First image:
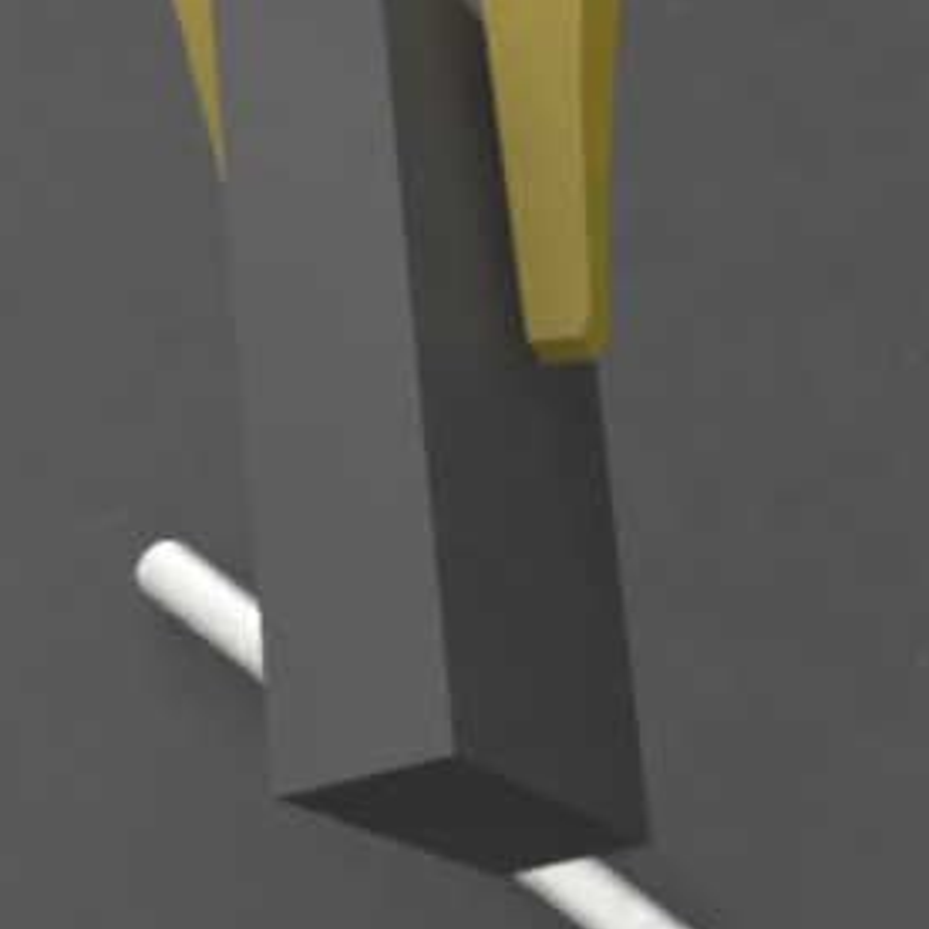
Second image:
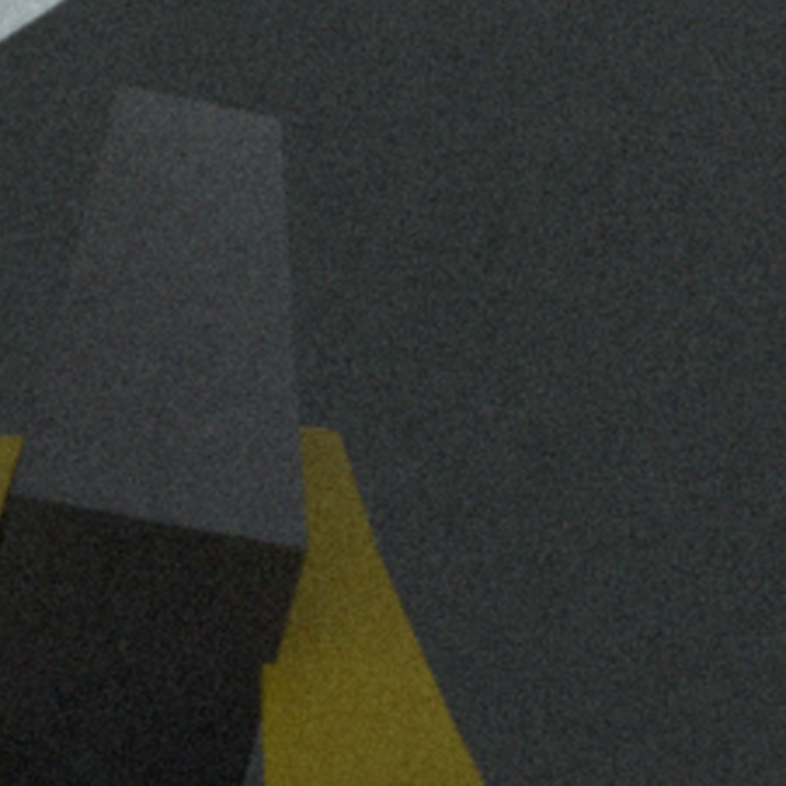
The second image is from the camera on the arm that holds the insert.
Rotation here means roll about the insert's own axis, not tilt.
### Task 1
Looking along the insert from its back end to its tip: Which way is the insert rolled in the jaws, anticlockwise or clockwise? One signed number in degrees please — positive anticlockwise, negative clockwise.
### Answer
-14

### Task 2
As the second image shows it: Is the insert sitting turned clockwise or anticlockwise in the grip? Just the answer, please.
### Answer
clockwise
